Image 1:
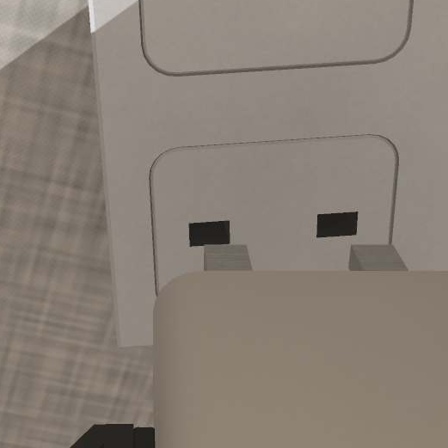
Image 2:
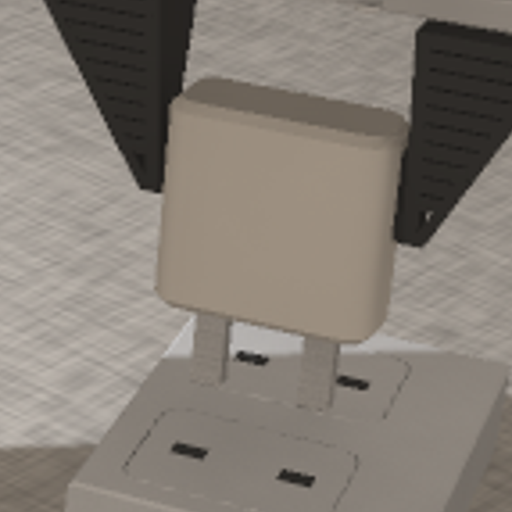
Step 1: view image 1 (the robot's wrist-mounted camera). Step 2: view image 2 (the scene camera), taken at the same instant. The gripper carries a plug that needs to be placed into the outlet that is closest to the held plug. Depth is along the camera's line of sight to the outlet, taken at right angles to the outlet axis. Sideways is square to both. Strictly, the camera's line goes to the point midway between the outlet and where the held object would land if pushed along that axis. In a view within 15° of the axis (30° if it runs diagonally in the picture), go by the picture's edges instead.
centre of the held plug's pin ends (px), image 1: [297, 254]
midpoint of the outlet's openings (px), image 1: [273, 229]
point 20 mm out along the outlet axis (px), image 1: [301, 300]
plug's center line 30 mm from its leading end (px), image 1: [347, 395]
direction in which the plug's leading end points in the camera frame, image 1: [0.00, -0.36, 0.93]
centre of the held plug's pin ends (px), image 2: [260, 394]
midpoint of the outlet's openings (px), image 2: [242, 464]
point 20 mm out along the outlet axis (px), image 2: [255, 375]
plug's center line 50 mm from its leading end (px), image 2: [286, 155]
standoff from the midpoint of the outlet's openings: 14.0 mm
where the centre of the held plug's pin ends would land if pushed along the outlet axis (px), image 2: [251, 456]
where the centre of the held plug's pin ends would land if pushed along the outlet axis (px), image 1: [277, 208]
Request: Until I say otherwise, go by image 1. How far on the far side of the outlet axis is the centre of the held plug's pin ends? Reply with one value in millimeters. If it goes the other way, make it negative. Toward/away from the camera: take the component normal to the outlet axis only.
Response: -3.6
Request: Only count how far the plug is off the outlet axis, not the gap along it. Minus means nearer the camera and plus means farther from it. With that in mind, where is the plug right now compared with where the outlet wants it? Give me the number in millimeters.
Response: -3.6 mm
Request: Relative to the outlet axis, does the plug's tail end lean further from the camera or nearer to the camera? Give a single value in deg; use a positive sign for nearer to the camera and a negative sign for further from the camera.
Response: 2.2
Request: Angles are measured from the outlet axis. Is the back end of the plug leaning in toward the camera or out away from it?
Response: toward
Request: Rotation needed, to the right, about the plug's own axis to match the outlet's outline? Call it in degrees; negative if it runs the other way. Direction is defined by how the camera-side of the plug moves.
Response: -3.1
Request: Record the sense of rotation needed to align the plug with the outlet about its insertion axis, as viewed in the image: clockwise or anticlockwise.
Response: anticlockwise
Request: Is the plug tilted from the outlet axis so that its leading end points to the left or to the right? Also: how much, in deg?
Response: right, 1.8 degrees
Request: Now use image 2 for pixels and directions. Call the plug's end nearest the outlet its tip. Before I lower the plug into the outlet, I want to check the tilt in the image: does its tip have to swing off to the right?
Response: No
